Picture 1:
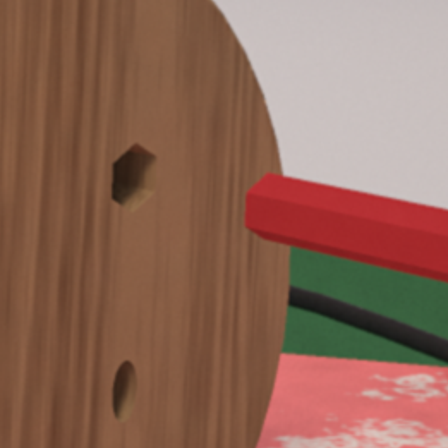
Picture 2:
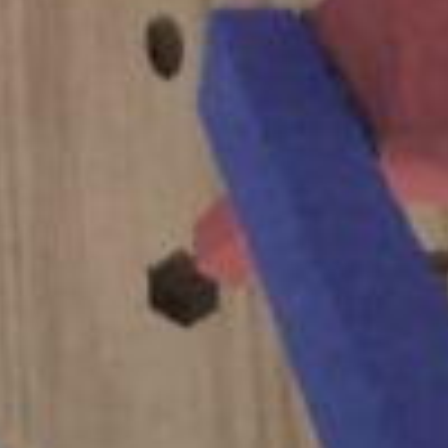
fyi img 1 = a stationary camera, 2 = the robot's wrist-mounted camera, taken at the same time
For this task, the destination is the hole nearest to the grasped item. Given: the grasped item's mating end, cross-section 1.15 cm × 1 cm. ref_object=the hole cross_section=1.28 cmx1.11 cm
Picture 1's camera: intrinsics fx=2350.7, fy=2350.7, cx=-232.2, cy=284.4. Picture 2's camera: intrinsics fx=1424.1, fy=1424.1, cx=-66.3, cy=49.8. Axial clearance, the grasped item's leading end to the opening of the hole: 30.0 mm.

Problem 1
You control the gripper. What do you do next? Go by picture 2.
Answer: It's lined up and straight, so guide it straight in.
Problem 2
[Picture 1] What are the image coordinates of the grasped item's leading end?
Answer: (263, 205)
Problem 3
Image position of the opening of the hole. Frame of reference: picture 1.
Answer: (134, 177)
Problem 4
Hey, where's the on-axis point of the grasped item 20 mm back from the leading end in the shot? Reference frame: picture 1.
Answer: (357, 226)
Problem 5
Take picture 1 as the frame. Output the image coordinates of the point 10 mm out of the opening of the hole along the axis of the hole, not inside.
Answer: (175, 186)
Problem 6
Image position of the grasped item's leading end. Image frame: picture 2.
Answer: (229, 248)
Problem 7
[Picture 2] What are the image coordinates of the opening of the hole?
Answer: (183, 288)
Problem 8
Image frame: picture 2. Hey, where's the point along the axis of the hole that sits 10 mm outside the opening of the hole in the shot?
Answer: (197, 275)
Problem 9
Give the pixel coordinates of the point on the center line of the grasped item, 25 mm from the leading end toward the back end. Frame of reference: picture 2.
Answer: (280, 204)
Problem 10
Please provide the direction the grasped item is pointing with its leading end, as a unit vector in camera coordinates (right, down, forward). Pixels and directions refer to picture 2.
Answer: [-0.05, 0.34, 0.94]
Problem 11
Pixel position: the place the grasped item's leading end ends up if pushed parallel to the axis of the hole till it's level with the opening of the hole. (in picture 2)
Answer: (182, 288)
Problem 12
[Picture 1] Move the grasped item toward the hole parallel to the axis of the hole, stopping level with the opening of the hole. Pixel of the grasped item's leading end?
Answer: (134, 177)
